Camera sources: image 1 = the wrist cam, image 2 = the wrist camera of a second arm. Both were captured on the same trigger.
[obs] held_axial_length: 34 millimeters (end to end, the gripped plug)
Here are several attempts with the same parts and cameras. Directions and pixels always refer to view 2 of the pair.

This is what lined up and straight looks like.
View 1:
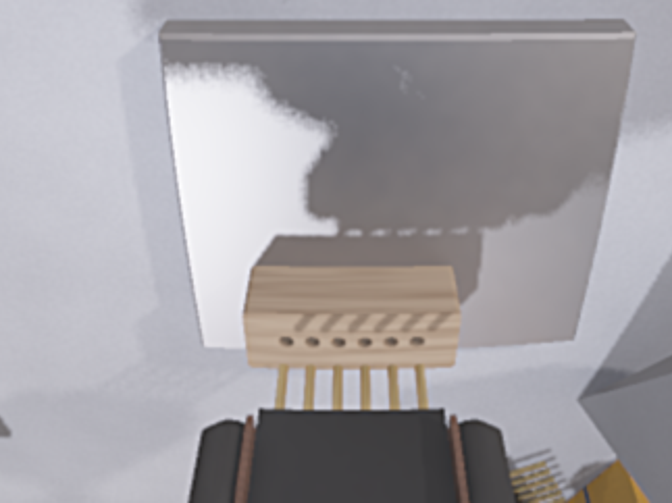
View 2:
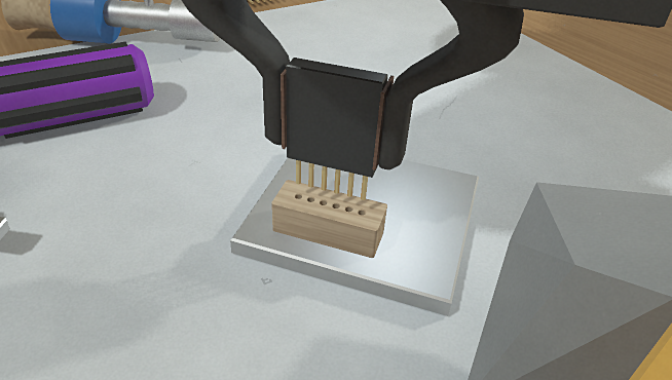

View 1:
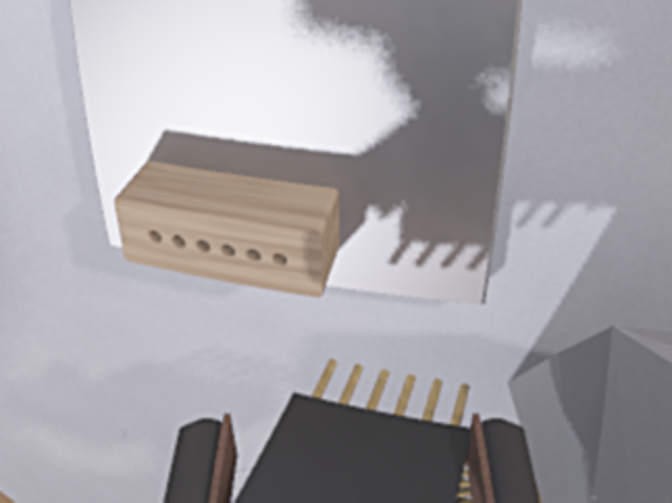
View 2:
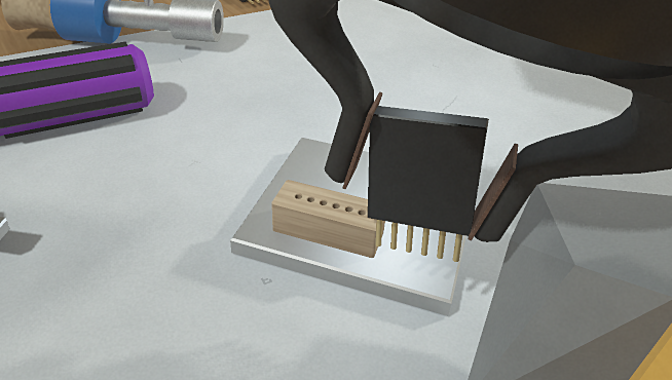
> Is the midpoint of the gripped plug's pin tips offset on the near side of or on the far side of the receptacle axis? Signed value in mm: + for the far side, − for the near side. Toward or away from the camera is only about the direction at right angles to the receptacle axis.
-18.1
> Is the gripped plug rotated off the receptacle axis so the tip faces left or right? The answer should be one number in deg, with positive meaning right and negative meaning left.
+4
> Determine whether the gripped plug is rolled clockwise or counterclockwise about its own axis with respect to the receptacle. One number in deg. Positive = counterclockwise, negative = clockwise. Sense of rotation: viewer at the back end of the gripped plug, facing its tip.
0
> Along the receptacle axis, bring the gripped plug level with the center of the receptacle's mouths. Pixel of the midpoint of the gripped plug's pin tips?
[413, 265]

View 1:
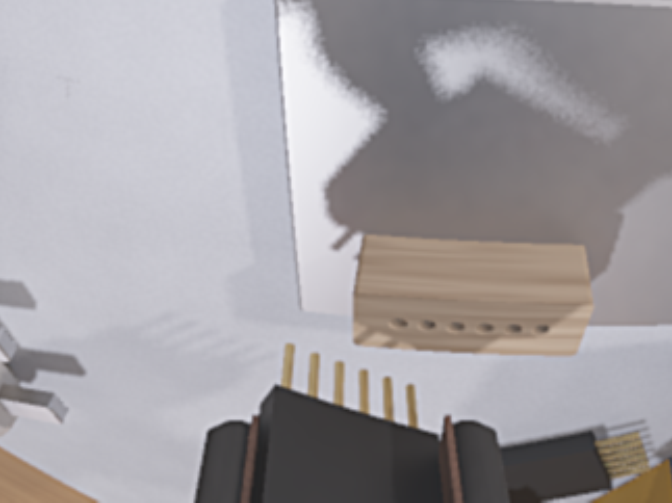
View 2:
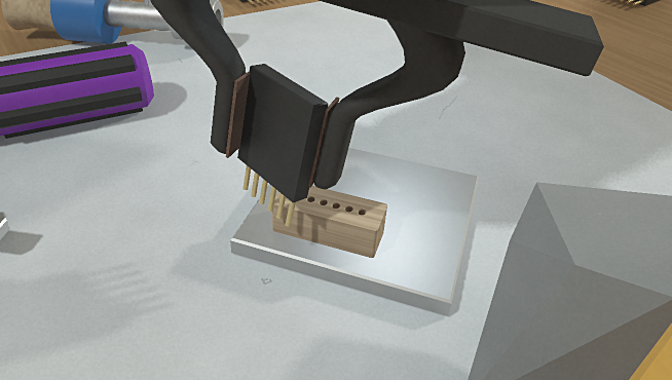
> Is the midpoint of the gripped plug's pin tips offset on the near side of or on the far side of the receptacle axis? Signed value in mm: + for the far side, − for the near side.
-2.8
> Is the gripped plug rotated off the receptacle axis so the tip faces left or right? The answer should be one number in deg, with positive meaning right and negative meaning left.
-10
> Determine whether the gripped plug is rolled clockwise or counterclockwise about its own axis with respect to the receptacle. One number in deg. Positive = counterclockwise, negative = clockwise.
-28
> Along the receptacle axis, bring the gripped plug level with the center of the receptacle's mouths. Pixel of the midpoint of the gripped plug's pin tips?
[266, 210]

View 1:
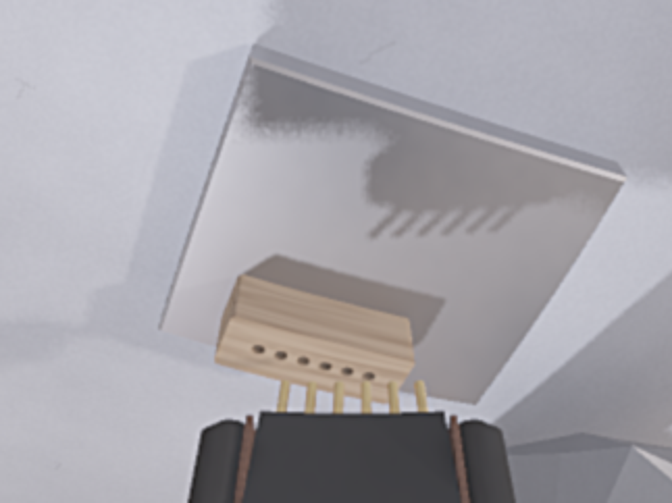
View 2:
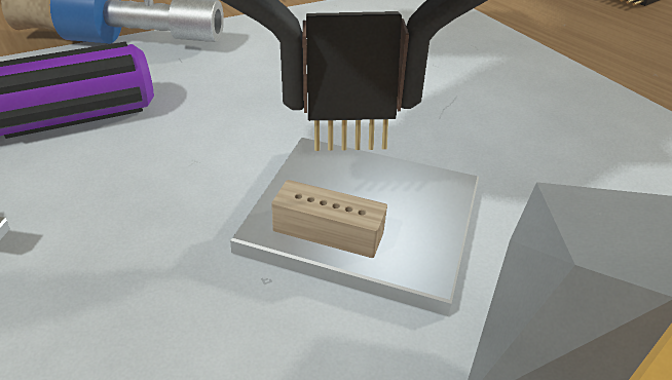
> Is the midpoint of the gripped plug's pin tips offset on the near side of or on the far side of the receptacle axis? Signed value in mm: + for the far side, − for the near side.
+8.8
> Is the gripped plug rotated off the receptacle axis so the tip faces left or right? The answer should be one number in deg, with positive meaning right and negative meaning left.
+3
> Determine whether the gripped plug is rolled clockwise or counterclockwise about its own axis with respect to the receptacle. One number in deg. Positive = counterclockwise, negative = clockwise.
+21
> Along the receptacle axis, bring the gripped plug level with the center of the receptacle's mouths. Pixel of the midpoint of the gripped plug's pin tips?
[348, 184]

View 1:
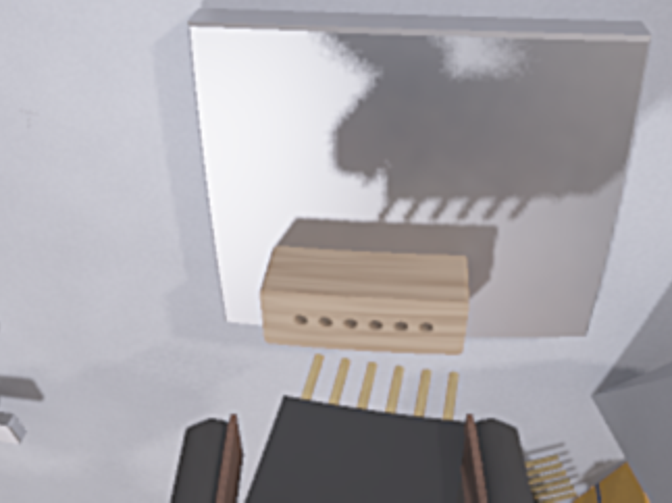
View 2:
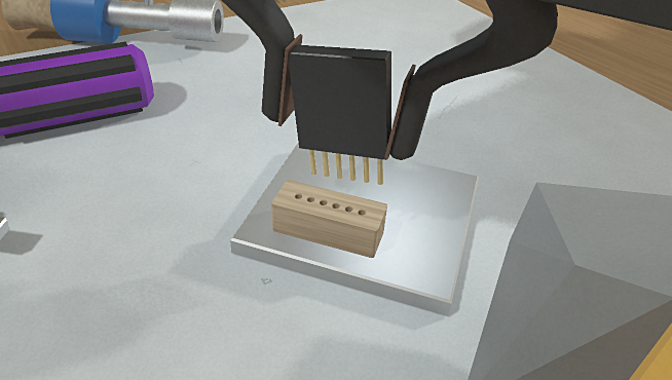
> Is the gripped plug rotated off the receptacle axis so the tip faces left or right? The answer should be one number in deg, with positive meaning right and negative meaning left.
+6
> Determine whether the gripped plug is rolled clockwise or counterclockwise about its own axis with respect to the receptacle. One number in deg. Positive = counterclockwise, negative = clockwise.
0
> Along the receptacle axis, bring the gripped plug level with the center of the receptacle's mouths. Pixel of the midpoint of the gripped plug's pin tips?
[344, 204]
